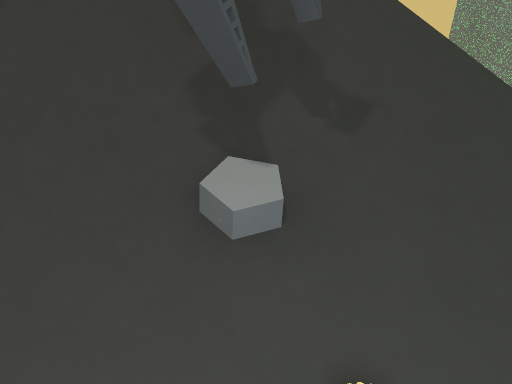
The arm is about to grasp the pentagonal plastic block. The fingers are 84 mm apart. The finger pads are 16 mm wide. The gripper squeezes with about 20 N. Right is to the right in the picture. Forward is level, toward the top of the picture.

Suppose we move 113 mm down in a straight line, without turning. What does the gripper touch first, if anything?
The pentagonal plastic block
